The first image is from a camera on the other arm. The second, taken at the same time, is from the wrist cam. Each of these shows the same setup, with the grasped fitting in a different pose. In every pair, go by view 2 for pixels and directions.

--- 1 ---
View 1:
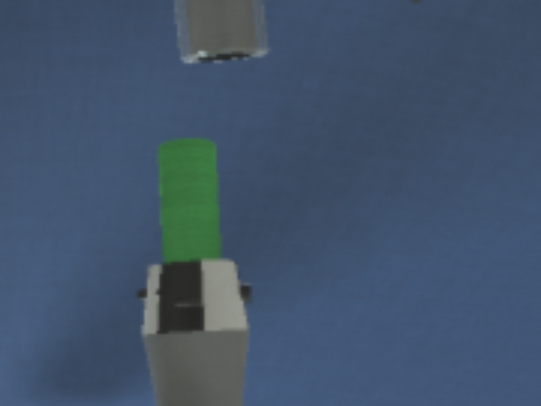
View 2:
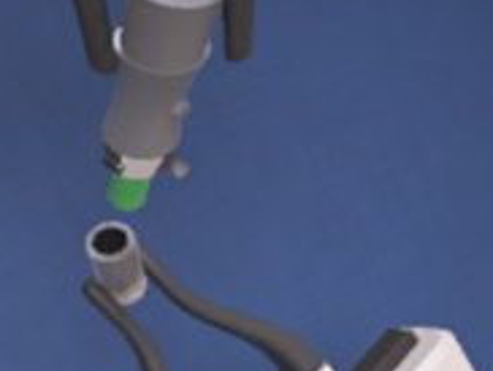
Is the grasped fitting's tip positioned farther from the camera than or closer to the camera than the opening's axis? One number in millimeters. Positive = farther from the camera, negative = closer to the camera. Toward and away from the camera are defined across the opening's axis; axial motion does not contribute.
2
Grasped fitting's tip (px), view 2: x=127, y=196

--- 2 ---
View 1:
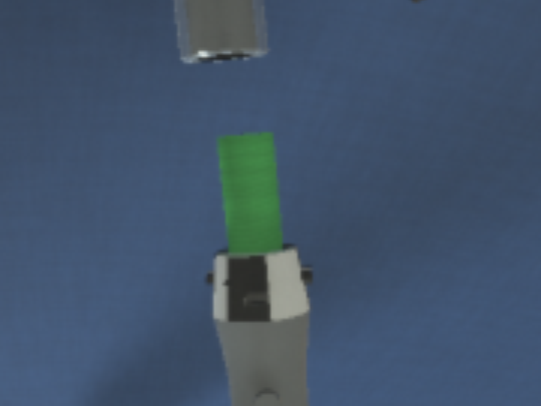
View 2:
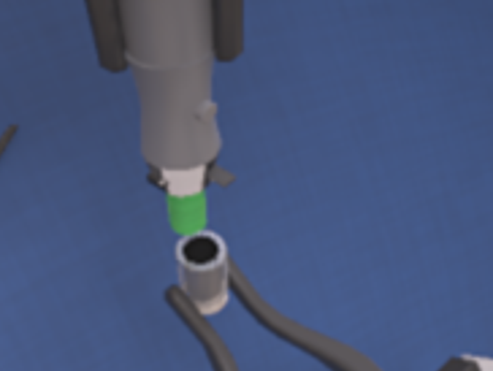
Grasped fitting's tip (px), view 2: x=188, y=222

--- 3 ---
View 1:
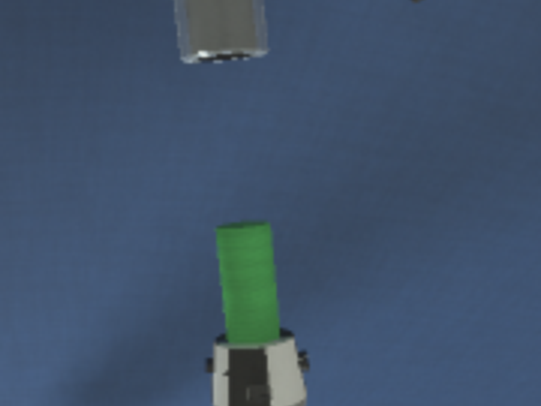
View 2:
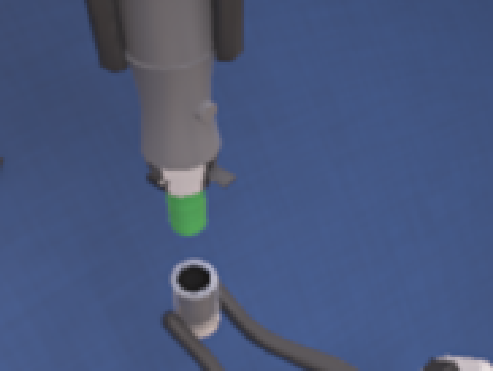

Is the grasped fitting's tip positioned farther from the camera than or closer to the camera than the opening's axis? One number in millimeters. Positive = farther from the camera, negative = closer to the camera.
0
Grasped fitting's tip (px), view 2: x=188, y=222

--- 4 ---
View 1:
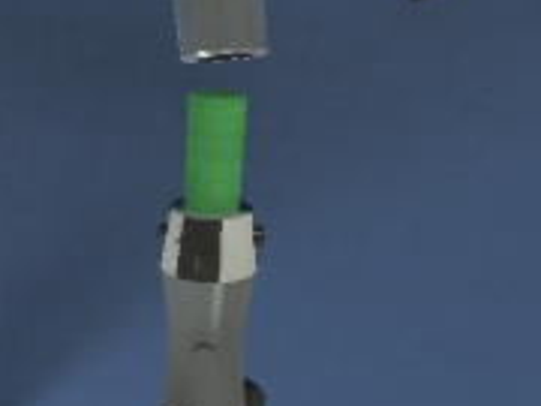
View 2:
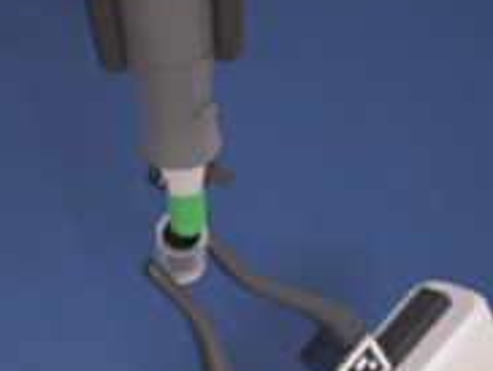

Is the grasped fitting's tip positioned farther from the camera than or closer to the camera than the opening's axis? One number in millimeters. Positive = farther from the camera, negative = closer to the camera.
1
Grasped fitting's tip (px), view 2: x=188, y=222

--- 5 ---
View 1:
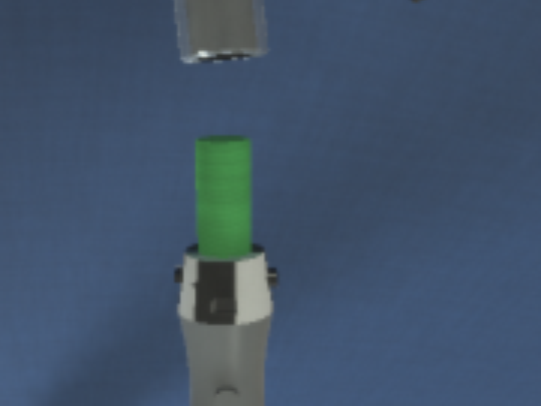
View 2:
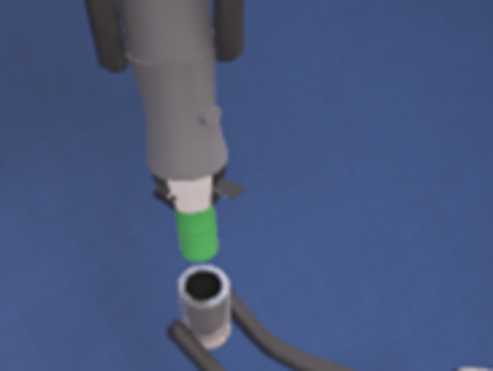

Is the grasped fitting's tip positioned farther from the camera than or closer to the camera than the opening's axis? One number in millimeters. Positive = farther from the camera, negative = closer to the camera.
2
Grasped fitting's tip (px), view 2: x=199, y=249
